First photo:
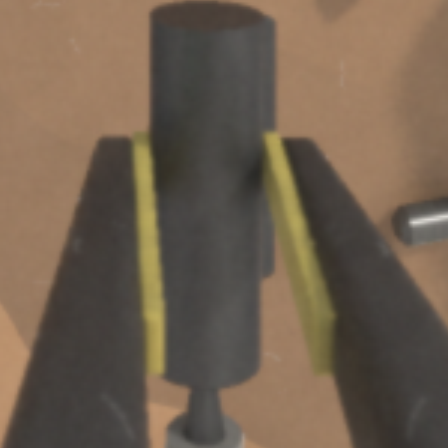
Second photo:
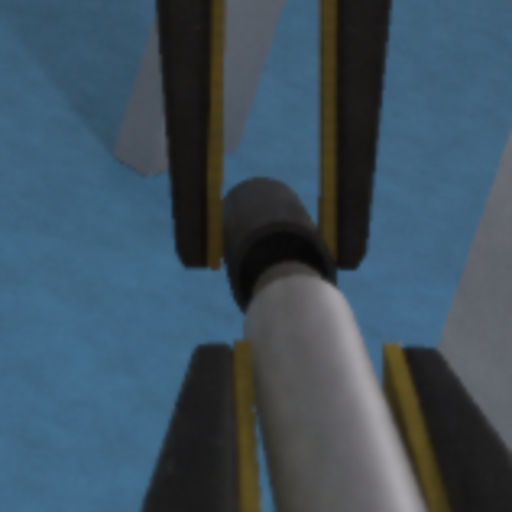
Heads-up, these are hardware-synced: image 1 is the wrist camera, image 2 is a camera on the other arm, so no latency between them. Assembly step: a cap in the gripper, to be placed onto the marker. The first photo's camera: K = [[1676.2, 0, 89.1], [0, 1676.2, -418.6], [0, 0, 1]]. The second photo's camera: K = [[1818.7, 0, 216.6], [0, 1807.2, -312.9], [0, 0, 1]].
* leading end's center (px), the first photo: [204, 363]
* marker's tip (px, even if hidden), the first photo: [204, 378]
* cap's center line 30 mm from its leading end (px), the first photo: [206, 41]
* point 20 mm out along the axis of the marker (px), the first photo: [206, 174]
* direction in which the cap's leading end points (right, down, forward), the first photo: [-0.01, 1.00, 0.01]
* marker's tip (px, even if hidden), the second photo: [285, 281]
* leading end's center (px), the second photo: [283, 276]
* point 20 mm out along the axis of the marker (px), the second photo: [269, 224]
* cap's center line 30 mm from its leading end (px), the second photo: [262, 227]
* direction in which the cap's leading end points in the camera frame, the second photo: [0.04, -0.13, -0.99]
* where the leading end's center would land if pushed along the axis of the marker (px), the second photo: [284, 281]
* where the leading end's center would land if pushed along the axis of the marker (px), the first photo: [204, 378]
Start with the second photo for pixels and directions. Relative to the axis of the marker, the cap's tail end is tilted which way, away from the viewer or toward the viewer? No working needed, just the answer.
away
